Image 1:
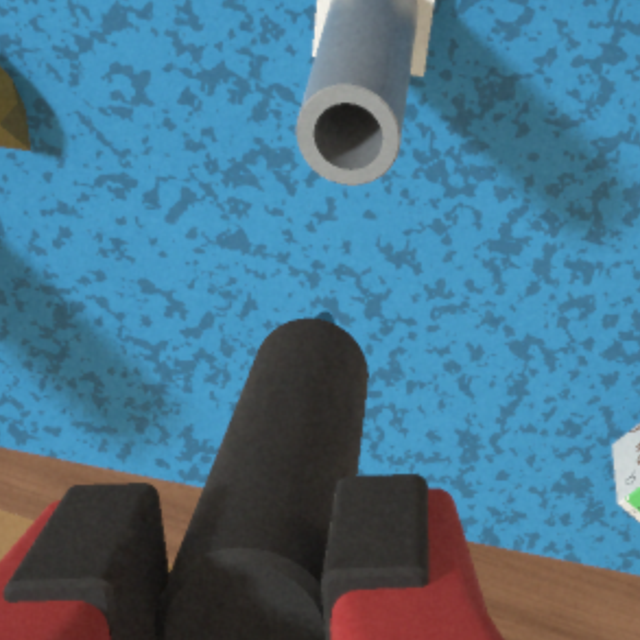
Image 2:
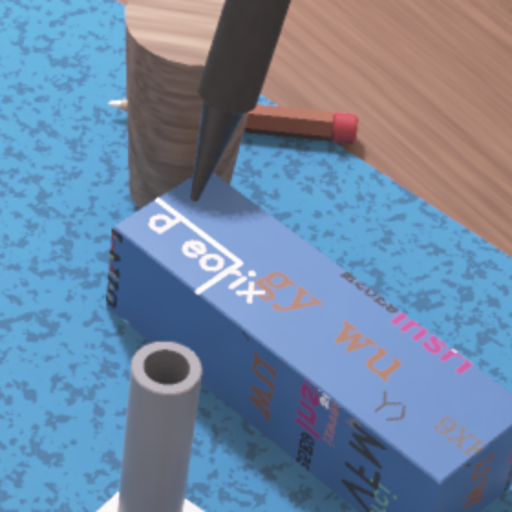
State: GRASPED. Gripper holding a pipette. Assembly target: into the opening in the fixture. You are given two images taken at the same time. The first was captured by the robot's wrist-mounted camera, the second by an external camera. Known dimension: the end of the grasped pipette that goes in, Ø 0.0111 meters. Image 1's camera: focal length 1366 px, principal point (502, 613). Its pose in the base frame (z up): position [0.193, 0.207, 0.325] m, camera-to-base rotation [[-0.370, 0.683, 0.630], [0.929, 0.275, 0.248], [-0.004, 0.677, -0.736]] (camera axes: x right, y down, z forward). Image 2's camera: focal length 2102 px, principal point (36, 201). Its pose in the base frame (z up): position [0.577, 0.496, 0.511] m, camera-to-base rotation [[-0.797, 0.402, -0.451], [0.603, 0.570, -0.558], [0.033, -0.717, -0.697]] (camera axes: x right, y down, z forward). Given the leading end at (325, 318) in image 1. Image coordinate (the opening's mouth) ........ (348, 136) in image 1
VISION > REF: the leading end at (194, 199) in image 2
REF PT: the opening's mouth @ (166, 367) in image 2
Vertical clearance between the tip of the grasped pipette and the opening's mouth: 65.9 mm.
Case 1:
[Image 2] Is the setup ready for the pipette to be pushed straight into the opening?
No. Swing the pipette's rear end 9.6° left and 13.9° closer to the camera, pivoting on its leading end. Move the pipette 2.1 mm left and 1.0 mm farther from the camera. Then guide it straight in.
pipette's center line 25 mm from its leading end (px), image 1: (314, 363)
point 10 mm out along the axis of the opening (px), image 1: (343, 159)
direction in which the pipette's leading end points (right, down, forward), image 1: [-0.05, -0.44, 0.90]
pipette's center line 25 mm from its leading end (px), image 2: (221, 115)
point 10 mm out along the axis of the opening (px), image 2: (169, 342)
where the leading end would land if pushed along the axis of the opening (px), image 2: (173, 370)
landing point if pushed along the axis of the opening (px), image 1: (360, 137)
